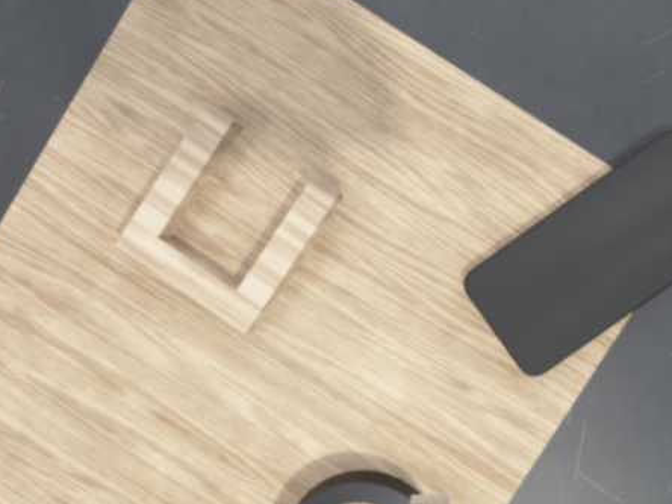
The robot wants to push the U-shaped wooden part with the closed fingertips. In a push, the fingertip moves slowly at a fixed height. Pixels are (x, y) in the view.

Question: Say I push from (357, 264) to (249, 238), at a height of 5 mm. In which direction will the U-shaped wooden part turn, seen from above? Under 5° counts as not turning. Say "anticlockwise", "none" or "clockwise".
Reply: none
